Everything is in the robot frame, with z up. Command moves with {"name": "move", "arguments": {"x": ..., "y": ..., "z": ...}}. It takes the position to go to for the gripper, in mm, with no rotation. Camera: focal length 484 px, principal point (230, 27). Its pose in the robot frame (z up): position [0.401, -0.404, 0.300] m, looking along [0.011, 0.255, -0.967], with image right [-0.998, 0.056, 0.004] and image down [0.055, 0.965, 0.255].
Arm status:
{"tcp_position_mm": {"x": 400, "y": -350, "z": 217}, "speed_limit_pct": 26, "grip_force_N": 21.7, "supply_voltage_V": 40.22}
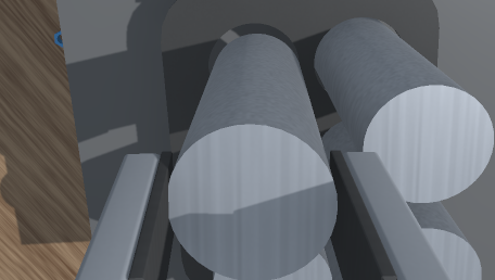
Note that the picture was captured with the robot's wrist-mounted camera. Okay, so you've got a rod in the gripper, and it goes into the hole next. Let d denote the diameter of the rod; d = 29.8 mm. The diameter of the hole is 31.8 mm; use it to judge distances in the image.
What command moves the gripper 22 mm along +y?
{"name": "move", "arguments": {"x": 400, "y": -328, "z": 217}}
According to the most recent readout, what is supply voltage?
40.22 V
